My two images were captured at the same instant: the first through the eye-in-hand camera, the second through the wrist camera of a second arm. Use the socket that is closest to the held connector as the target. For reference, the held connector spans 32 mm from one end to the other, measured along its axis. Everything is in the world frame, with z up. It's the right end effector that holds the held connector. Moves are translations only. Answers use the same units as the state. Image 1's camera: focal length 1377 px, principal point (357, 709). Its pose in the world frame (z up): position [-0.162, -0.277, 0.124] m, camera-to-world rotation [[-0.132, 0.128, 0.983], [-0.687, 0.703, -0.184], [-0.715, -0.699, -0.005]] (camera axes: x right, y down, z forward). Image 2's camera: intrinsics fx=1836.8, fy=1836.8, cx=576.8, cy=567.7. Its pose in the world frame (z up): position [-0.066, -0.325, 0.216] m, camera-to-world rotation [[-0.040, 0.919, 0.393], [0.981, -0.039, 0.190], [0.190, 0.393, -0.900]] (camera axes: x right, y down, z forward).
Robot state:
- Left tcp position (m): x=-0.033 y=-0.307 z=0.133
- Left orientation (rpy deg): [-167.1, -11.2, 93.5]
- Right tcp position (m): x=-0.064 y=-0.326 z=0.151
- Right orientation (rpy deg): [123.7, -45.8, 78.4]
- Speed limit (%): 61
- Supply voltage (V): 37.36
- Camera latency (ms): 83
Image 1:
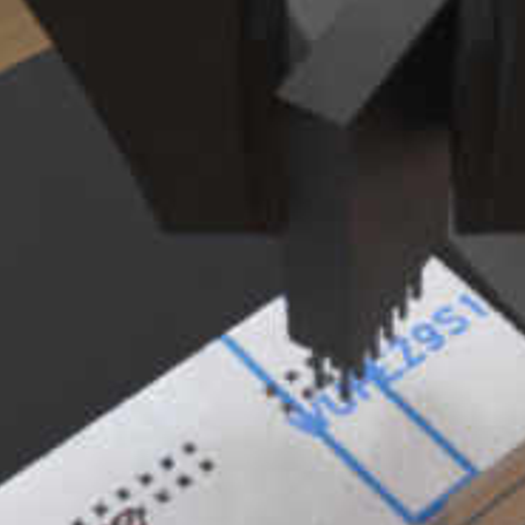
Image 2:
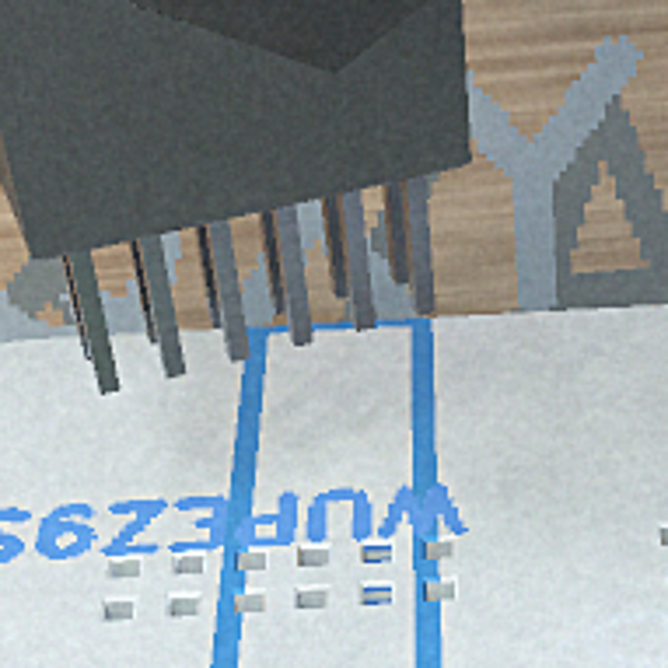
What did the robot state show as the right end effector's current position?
x=-0.064 y=-0.326 z=0.151
